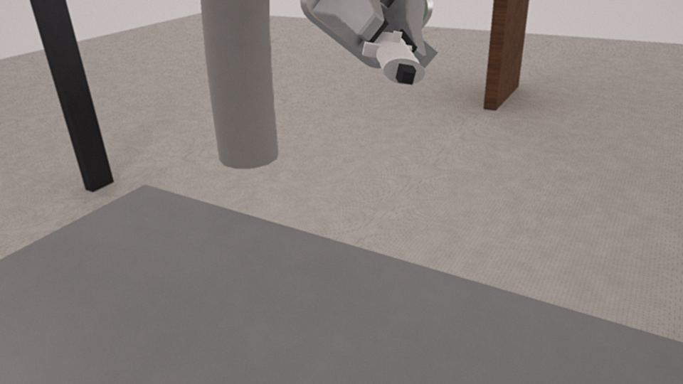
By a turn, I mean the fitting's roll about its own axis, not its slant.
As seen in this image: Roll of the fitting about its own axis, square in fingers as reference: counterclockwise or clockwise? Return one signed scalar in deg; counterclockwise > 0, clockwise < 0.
28

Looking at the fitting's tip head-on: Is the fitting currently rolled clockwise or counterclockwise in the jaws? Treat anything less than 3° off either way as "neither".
counterclockwise
